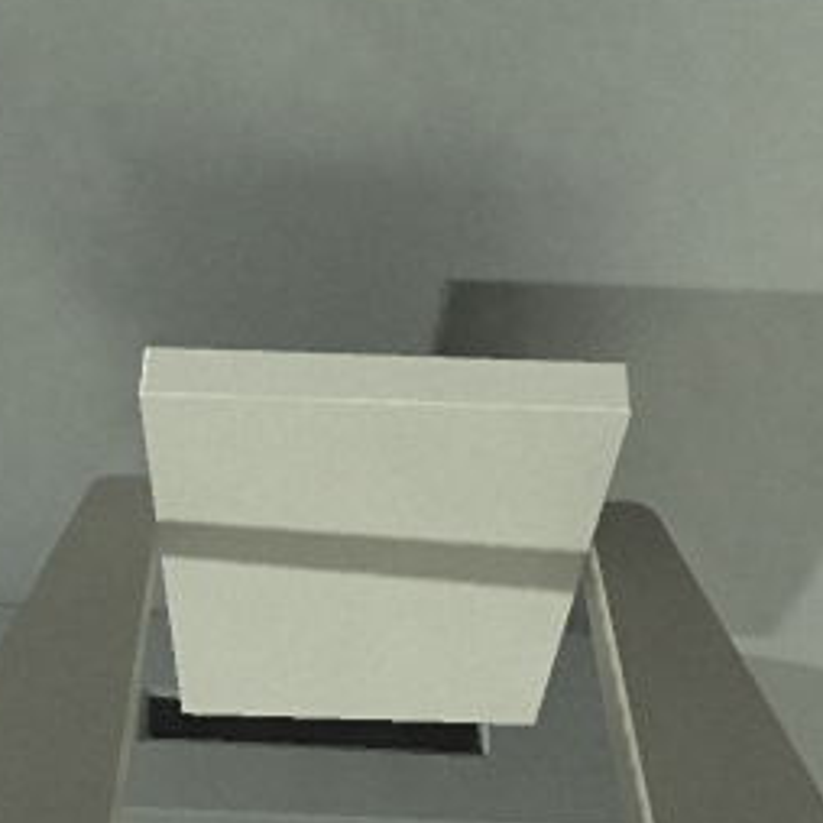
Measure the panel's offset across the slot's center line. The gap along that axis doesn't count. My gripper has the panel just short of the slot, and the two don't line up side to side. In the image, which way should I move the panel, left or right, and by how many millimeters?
Left, 4 mm

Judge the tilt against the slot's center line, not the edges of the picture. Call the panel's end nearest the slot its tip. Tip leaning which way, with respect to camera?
Away from the camera.

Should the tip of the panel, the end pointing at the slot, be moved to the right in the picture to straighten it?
No

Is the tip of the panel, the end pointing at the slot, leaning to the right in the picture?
Yes
